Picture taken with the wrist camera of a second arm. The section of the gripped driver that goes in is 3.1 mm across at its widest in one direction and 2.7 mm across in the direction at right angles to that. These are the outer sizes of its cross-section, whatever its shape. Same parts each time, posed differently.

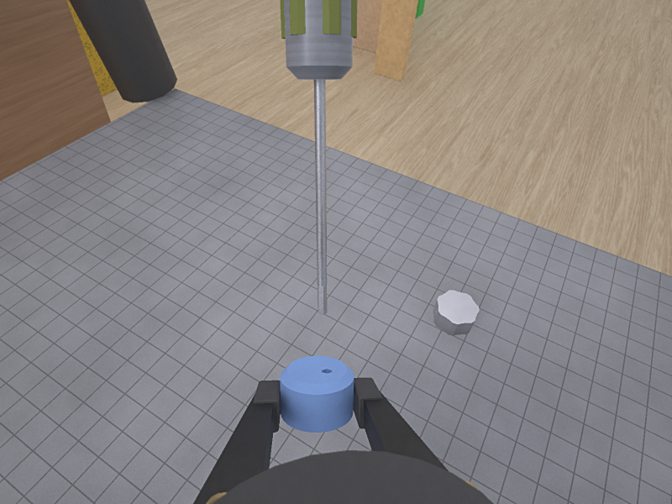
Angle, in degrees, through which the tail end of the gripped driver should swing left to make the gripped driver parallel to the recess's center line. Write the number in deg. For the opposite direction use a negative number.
-1
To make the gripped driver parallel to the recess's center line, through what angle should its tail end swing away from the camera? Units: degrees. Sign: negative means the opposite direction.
8
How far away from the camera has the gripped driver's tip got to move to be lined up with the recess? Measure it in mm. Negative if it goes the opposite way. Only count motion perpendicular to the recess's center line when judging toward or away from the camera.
4.0

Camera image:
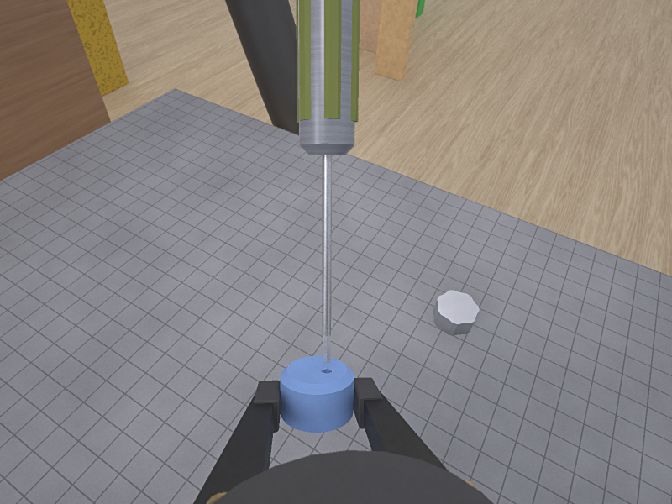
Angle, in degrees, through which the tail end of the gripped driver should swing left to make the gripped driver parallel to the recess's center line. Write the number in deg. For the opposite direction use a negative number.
0
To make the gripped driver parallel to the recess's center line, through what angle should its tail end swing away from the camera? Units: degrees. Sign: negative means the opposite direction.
-2
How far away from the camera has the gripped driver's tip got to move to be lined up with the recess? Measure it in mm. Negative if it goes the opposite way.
-2.2
